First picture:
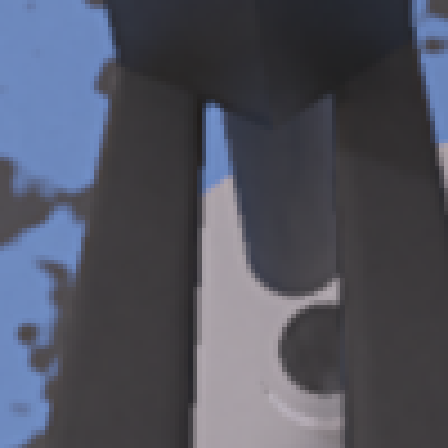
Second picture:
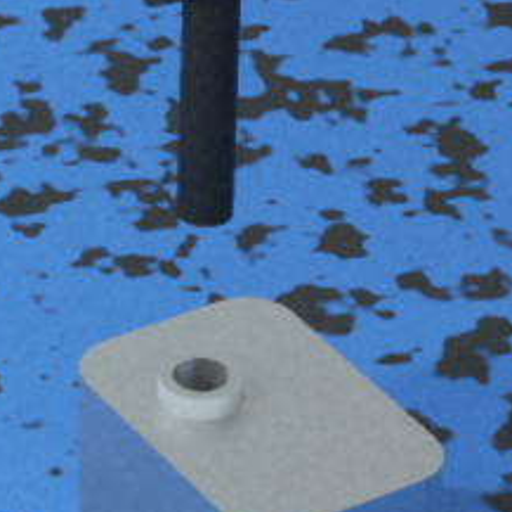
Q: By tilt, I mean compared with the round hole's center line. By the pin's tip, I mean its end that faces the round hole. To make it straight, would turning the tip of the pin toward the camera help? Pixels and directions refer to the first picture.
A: No

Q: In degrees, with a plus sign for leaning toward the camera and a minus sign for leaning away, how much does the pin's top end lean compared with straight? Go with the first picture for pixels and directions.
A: -3°

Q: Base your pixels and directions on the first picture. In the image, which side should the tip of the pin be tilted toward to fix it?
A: Right

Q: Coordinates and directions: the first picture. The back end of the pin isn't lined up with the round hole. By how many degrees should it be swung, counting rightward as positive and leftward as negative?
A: -4°

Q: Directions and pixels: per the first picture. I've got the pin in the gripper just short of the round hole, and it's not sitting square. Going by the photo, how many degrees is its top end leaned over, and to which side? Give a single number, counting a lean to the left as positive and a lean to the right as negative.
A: -4°
